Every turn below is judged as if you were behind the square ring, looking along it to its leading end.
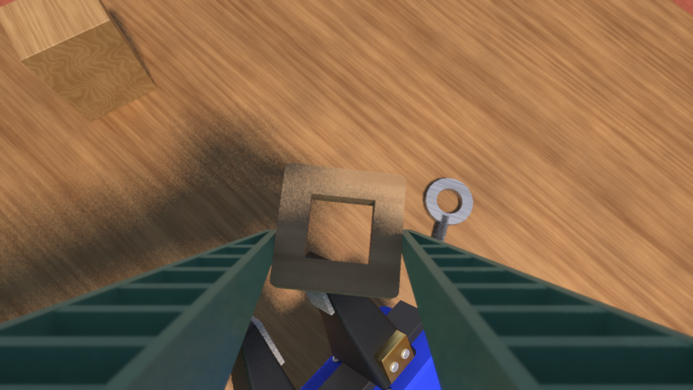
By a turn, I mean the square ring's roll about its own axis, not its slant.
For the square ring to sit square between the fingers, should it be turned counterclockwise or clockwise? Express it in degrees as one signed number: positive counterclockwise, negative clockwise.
5.4
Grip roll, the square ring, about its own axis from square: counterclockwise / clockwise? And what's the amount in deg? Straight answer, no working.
5.4 deg clockwise
